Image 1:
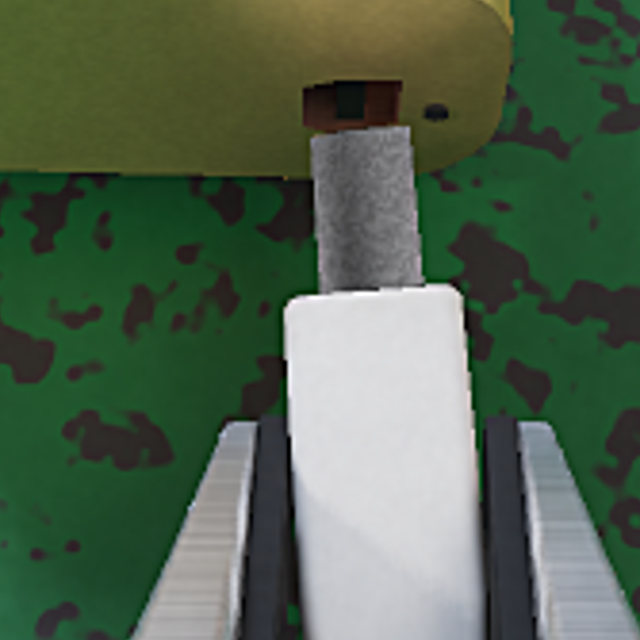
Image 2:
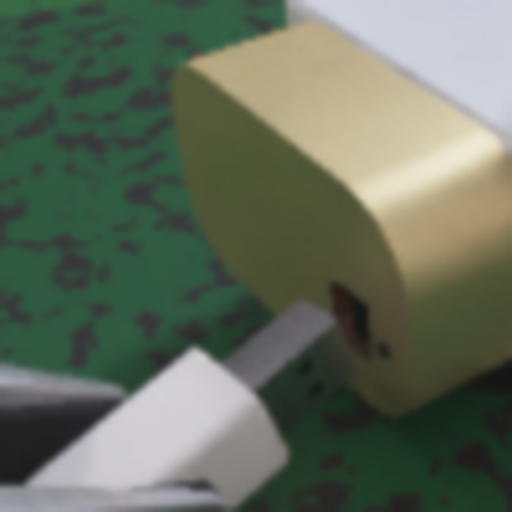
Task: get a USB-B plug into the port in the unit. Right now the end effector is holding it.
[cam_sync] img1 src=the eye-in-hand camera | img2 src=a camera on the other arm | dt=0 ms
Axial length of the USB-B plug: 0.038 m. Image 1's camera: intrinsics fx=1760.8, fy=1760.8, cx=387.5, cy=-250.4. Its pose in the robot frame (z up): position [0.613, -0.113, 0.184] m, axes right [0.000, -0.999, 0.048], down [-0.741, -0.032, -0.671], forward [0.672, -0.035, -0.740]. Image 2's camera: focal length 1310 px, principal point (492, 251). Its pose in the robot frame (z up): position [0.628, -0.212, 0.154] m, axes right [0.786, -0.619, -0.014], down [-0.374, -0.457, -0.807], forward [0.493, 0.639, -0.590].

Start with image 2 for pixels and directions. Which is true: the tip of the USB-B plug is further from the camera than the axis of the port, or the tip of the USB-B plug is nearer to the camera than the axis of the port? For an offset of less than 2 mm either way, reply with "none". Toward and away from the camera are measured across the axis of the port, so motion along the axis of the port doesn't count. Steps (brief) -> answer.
Image 2: tip at (330, 330), port at (350, 318)
Image 1: tip at (359, 141), port at (351, 108)
Let g be the gap along the axis, d the offset away from image 2's camera, and s the offset downward in image 2
s ≈ 0.2 mm
In image 2 it looks 2.5 mm out along the axis: 0.92 g + 0.39 d = 2.5
In image 1 it looks 0.7 mm across the axis (right is positive): -0.75 d + 0.66 s = 0.7
Solving: g = 3.0 mm, d = -0.8 mm
Answer: none
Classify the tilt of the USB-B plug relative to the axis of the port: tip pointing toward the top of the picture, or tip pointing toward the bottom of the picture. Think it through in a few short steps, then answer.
Tip at (330, 330)
20 mm back along its center line: (181, 454)
If it were straight, that would be at (159, 411)
The difference has a component of 48.8 px toward the bottom of the picture
At about 10.02 px/mm, that's 48.8 / 10.02 = 4.9 mm
Its rear end leans asin(4.9 / 20) = 14° that way, so its tip points toward the top of the picture
Answer: up
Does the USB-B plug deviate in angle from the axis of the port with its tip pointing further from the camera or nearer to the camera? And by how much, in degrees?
6 degrees nearer
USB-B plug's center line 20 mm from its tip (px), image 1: (380, 421)
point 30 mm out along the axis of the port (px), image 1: (344, 509)
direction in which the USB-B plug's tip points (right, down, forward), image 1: [-0.08, -0.88, 0.46]
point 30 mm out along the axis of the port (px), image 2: (91, 441)
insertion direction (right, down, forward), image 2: [0.79, -0.37, 0.49]
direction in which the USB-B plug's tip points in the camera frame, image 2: [0.70, -0.60, 0.39]
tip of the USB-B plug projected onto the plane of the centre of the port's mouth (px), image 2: (354, 318)
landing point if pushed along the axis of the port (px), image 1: (360, 105)
